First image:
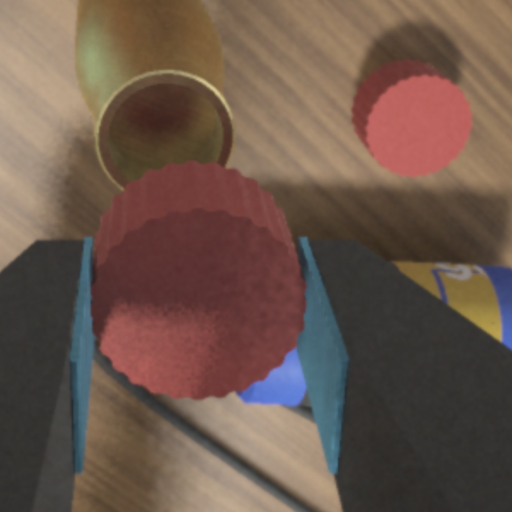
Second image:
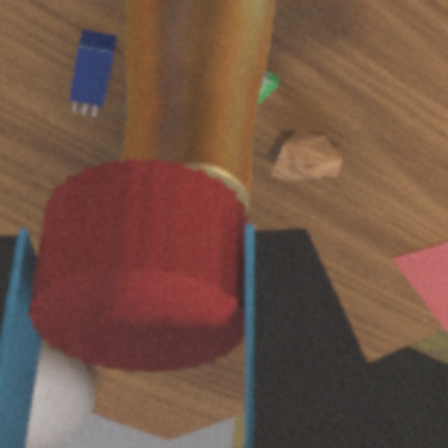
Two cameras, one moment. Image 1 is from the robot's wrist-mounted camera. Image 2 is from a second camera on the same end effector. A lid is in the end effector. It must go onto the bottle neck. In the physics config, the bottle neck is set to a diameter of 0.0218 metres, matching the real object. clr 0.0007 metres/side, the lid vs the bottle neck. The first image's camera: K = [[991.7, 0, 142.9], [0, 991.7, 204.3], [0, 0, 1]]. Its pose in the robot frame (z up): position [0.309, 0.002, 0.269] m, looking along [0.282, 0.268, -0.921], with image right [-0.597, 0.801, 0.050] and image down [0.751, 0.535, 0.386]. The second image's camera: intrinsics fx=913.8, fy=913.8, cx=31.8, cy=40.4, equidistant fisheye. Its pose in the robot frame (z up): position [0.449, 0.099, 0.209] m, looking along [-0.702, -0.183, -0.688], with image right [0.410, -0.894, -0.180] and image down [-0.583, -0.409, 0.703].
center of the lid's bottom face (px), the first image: [192, 252]
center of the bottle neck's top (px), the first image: [165, 139]
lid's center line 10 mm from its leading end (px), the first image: [195, 284]
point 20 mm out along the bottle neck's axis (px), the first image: [176, 187]
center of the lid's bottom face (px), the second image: [146, 222]
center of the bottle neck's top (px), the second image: [183, 204]
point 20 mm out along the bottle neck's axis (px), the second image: [171, 313]
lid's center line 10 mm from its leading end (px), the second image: [141, 282]
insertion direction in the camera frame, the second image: [0.18, -0.70, 0.69]
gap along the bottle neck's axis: 12.7 mm
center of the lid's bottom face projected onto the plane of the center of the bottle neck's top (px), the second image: [154, 152]
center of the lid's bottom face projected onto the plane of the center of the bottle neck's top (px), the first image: [184, 218]

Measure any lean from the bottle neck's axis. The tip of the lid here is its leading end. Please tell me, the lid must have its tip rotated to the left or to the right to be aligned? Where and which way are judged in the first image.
To the left.

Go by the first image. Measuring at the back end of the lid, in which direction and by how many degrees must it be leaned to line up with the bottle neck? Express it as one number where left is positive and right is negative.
-3°

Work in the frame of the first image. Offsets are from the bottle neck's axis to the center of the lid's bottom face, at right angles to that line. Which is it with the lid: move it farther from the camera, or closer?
Move it closer to the camera, 13.8 mm.

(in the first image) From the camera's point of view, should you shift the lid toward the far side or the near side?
The near side

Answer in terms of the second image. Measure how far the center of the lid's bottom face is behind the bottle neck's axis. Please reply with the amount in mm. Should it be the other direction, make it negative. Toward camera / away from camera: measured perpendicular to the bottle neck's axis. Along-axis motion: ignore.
-12.7
